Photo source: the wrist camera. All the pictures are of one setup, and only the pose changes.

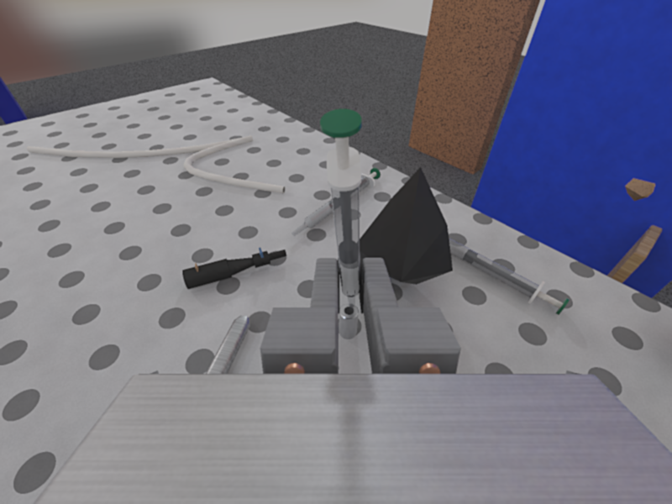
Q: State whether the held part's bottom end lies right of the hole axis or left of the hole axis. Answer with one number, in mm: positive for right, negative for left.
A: 1.3

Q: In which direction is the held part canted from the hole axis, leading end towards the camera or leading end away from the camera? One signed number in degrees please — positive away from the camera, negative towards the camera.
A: 11

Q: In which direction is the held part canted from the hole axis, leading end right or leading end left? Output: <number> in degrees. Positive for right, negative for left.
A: 3
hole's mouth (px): (348, 310)
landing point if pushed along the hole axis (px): (351, 304)
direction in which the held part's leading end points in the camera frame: [0.07, 0.58, 0.82]

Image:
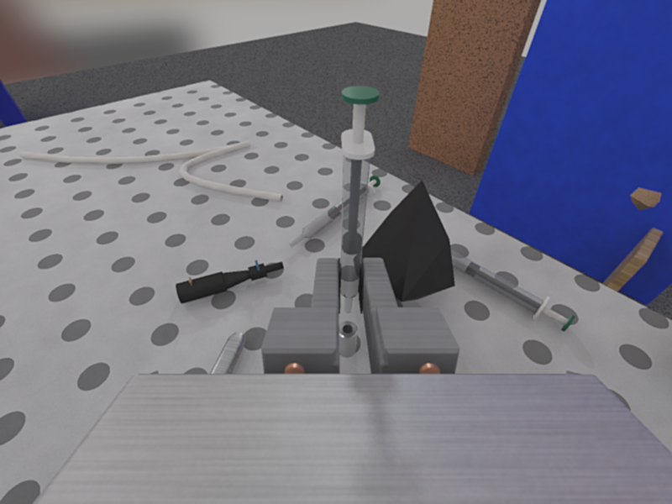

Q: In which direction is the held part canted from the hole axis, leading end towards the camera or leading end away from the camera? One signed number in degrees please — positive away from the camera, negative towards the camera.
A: 0

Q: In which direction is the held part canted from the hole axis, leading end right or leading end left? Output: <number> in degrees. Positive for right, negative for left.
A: 0
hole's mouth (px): (347, 329)
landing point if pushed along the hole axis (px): (347, 313)
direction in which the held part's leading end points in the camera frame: [-0.01, 0.71, 0.70]

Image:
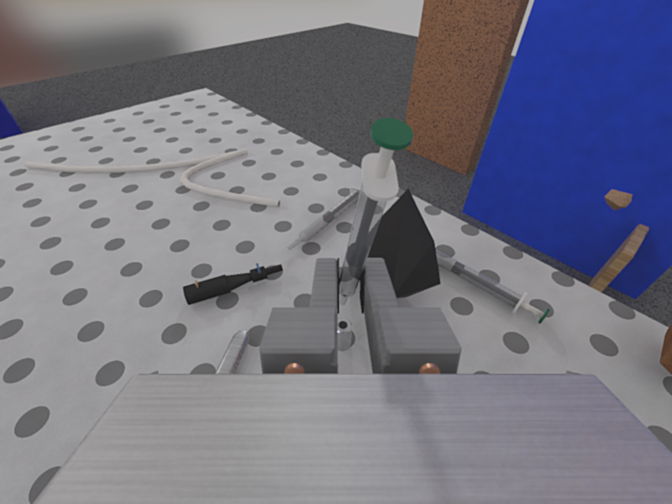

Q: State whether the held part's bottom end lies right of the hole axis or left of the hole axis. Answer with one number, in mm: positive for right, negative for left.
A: -0.5

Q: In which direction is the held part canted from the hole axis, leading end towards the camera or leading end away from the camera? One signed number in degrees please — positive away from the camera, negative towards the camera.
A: 13

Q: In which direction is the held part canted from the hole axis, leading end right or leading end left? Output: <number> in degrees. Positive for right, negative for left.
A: -6
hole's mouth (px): (342, 324)
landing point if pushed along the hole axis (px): (342, 318)
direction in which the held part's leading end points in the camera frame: [-0.10, 0.53, 0.84]

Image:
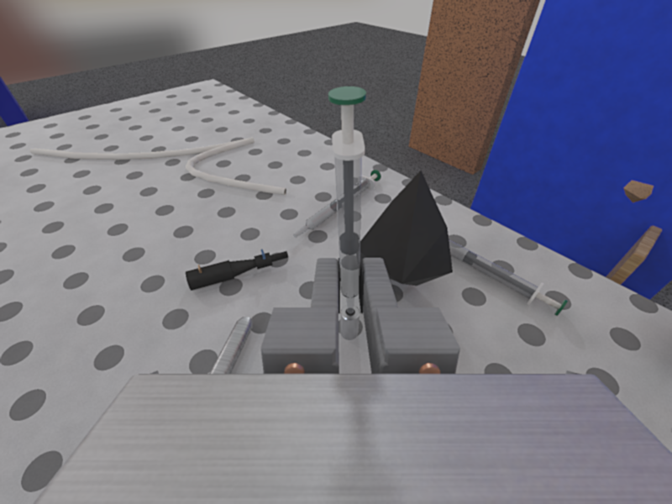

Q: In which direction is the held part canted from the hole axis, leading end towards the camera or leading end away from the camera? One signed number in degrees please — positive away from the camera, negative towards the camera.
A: 0

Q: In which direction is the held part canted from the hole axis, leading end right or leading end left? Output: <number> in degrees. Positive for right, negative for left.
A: 2
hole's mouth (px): (350, 311)
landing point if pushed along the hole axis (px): (350, 314)
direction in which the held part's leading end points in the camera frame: [0.04, 0.71, 0.70]

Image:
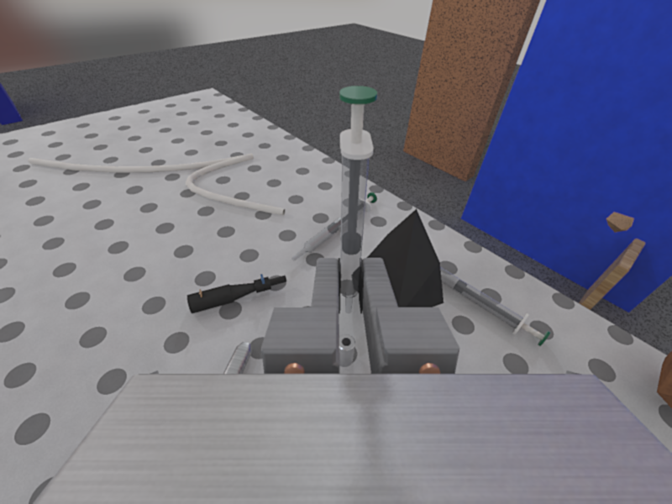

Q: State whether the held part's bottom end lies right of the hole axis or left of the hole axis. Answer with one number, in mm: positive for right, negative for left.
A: -0.7

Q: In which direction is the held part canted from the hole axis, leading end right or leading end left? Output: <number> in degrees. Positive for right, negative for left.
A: 2
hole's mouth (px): (346, 341)
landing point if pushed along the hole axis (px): (345, 333)
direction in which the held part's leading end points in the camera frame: [0.00, 0.71, 0.70]

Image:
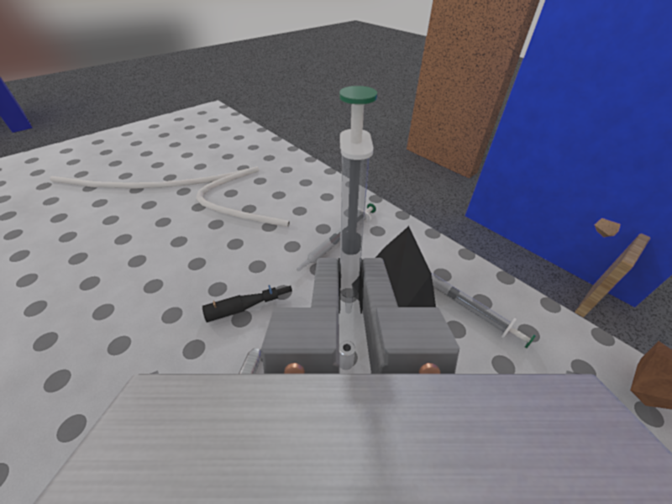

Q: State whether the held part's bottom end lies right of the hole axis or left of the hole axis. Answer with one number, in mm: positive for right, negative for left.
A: -0.6

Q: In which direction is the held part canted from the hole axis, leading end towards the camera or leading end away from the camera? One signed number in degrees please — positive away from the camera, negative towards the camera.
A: -1

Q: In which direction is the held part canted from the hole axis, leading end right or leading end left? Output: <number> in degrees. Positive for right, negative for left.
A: 1
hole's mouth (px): (346, 347)
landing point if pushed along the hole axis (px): (345, 350)
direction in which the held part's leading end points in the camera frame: [0.00, 0.71, 0.70]

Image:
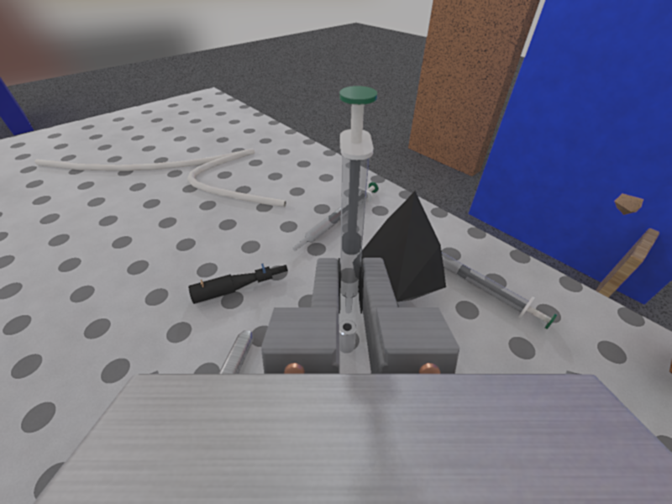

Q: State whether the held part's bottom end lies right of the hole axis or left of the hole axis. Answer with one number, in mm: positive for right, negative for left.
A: 0.2

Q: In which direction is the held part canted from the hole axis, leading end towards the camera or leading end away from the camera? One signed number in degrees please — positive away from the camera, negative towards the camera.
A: 0

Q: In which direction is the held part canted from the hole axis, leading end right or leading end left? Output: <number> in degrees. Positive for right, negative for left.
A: 0
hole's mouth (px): (347, 326)
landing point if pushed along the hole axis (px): (347, 326)
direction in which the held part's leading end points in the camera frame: [0.00, 0.71, 0.70]

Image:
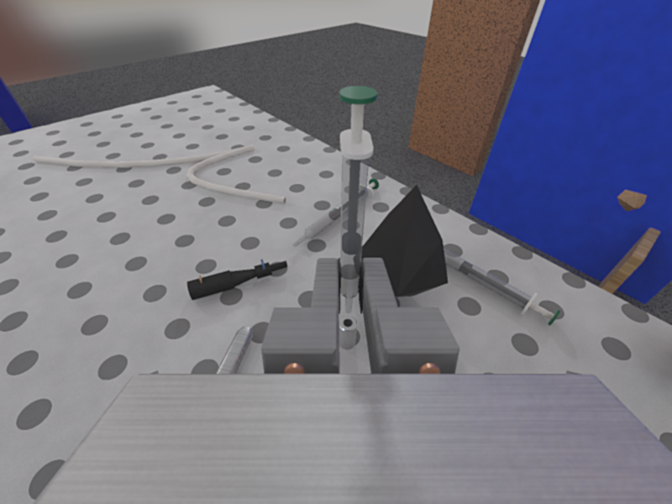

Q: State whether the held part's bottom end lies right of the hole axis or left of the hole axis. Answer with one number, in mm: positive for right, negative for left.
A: 0.0

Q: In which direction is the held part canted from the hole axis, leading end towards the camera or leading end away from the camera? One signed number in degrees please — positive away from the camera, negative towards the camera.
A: 0

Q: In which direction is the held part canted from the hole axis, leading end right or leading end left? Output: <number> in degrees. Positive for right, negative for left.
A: 0
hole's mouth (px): (347, 322)
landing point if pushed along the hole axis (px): (347, 322)
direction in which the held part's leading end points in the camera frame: [0.00, 0.71, 0.70]
